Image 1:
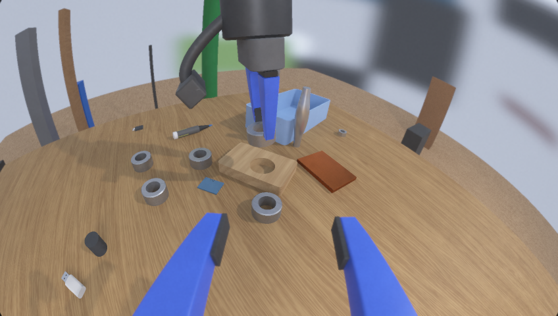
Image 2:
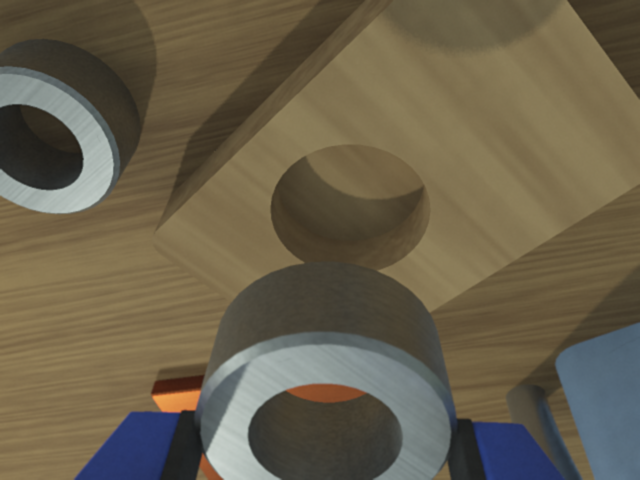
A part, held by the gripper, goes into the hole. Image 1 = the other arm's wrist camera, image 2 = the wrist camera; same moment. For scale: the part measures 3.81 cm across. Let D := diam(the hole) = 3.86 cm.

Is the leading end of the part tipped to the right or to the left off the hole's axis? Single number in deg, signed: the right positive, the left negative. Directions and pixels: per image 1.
8

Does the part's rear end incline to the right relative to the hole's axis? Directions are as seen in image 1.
No

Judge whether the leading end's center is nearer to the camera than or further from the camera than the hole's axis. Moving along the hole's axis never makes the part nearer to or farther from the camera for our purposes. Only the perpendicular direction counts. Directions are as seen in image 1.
Nearer

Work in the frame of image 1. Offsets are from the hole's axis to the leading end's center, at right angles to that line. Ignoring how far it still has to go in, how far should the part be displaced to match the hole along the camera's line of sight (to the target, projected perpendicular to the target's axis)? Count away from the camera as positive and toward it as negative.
+5.4 mm

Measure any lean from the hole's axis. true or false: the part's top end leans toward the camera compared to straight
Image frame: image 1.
true

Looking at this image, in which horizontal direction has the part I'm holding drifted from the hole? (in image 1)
To the left.

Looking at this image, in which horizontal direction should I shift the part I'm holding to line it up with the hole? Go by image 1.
To the right.
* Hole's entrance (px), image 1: (262, 165)
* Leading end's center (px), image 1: (261, 139)
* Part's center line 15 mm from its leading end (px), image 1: (260, 129)
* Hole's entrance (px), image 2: (349, 214)
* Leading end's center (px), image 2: (327, 355)
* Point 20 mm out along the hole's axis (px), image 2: (349, 269)
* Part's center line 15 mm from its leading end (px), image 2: (325, 424)
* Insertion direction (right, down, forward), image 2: [0.04, -0.62, 0.78]
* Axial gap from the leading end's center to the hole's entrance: 48.6 mm
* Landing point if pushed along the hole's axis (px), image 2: (334, 196)
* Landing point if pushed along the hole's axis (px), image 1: (259, 167)
